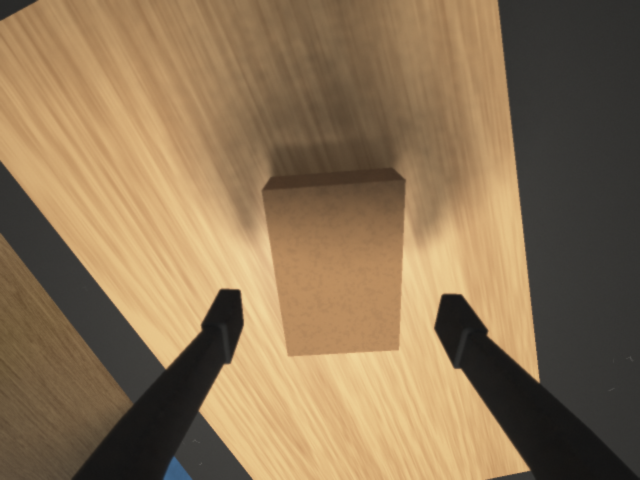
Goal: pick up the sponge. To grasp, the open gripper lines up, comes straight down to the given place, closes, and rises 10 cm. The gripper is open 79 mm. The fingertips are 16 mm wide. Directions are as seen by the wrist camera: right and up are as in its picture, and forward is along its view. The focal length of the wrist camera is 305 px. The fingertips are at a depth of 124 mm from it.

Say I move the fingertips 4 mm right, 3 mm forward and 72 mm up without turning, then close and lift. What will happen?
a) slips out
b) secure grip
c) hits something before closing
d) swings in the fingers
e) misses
e
